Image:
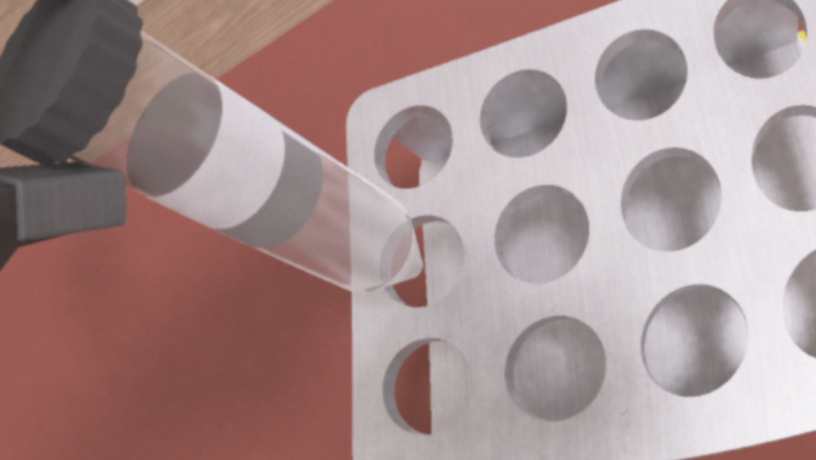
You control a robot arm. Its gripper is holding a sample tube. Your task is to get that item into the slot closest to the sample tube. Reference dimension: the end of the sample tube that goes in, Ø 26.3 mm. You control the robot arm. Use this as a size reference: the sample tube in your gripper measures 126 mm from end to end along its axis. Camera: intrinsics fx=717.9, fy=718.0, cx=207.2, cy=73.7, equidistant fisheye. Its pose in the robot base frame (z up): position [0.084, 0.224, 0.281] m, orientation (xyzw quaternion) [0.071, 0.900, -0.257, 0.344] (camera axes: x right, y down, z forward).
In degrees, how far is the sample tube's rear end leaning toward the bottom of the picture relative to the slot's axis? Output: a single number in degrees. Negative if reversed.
-2
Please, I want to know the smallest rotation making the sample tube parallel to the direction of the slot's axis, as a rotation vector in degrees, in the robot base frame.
[-4, -3, 0]
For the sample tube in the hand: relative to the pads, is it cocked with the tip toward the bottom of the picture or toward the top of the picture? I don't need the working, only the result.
down
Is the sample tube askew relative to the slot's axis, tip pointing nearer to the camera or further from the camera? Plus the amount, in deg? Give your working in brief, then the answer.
If it were straight, the sample tube would be seen about 29° from end-on
It's seen about 33° from end-on
Its rear end leans 33 - 29 = 4° further from the camera, so its tip points nearer to the camera
=> 4 deg nearer
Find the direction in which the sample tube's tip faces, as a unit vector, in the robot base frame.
[-0.05, 0.07, -1.00]
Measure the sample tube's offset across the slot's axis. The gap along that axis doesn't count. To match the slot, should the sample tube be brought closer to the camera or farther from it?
Farther
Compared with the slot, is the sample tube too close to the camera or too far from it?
Too close
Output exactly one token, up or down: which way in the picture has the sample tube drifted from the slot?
down
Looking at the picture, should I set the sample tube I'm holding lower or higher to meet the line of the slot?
higher
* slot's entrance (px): (420, 260)
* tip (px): (412, 266)
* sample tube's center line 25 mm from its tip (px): (365, 241)
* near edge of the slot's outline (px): (459, 278)
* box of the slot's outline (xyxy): [379, 215, 464, 307]
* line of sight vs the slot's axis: 29 deg
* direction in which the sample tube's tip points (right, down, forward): [0.69, 0.46, 0.57]
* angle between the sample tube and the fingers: 27 deg
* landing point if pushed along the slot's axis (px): (418, 270)
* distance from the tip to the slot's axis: 2.7 mm
